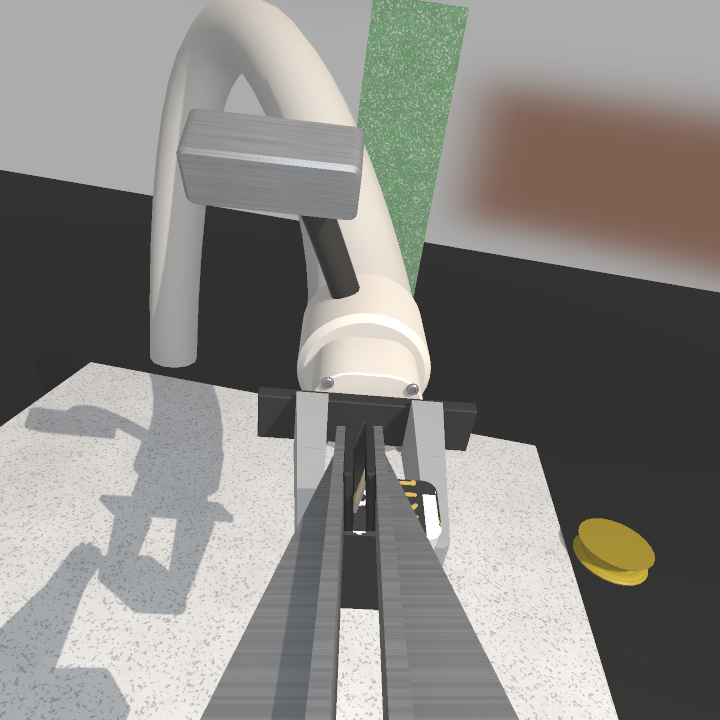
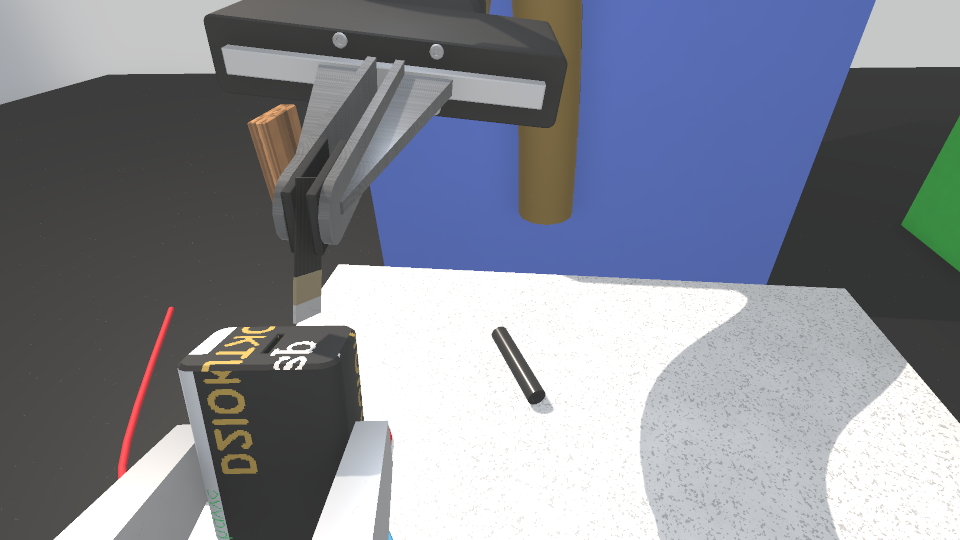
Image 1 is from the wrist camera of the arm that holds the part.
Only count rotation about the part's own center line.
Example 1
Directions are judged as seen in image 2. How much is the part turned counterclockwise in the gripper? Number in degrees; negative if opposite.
-18
